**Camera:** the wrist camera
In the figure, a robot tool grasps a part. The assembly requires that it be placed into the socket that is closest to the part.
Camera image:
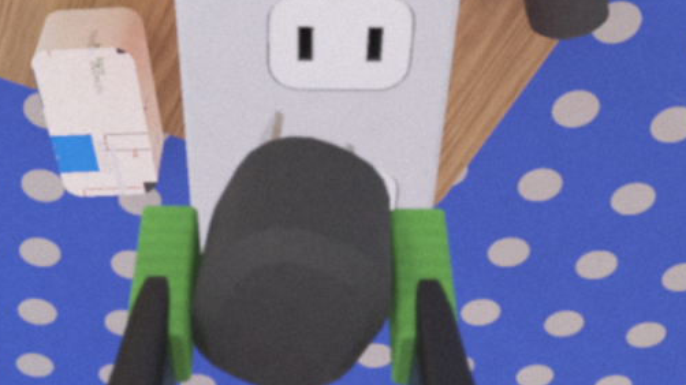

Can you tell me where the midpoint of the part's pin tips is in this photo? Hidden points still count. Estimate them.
(306, 141)
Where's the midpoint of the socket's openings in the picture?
(340, 44)
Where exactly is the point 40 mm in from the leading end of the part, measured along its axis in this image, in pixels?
(288, 307)
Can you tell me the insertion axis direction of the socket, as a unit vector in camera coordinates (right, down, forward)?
[0.02, -0.65, 0.76]
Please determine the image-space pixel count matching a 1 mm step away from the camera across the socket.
4.5
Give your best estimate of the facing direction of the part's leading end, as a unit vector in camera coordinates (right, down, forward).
[0.08, -0.56, 0.82]
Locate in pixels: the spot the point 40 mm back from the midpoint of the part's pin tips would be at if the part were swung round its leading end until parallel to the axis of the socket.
(307, 332)
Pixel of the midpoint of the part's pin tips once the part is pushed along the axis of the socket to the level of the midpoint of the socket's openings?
(306, 41)
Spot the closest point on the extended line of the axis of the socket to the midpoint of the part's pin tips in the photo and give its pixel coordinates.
(344, 144)
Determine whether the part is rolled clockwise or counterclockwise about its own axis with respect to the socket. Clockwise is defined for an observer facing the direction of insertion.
clockwise
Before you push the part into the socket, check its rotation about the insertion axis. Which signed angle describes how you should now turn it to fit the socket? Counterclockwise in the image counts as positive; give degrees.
+25.5°
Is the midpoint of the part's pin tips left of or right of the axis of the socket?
left
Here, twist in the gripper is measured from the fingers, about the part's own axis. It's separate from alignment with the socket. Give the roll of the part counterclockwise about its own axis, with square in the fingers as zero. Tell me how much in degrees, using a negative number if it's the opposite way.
-25.7
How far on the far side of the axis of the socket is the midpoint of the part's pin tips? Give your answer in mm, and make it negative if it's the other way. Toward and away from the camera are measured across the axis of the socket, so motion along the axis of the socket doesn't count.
-1.0
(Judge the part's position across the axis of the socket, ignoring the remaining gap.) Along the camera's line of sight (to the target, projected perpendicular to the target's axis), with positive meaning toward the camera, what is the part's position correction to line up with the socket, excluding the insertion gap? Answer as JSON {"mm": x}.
{"mm": -1.0}
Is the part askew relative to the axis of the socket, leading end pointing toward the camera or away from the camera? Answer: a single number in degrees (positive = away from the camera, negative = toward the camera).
6.6
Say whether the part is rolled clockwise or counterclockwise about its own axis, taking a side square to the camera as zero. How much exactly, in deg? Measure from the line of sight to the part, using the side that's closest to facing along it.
clockwise, 21.3°
